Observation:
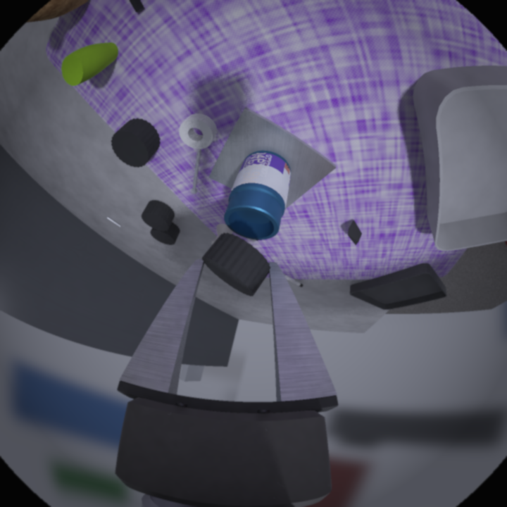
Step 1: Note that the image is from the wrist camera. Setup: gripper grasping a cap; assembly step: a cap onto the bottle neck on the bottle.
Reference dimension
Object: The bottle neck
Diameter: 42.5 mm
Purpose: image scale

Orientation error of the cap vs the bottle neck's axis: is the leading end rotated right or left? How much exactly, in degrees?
21° right
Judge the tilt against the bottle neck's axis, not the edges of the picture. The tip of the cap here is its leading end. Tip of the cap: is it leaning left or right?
Right.
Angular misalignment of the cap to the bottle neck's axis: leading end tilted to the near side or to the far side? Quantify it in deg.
5° to the near side
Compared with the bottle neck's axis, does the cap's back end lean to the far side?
Yes
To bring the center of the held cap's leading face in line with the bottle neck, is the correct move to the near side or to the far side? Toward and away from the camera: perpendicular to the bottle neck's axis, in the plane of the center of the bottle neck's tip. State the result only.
Near side
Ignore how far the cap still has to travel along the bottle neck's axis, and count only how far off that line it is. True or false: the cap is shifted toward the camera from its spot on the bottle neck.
False
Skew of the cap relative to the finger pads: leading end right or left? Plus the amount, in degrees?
32° right
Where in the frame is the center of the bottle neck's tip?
(250, 225)
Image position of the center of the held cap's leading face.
(244, 253)
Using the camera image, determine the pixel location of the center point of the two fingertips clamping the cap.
(236, 262)
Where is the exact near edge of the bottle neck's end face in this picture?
(255, 208)
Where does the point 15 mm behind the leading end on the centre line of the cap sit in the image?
(233, 268)
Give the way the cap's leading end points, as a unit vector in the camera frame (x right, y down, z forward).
[0.56, -0.76, 0.34]
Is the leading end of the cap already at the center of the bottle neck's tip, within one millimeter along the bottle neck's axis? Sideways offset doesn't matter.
No
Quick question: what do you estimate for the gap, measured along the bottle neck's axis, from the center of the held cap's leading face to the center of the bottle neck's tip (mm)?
15.9
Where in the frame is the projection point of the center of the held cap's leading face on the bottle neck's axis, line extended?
(245, 243)
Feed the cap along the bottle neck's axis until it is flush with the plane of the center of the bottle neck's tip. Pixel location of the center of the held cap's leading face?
(249, 236)
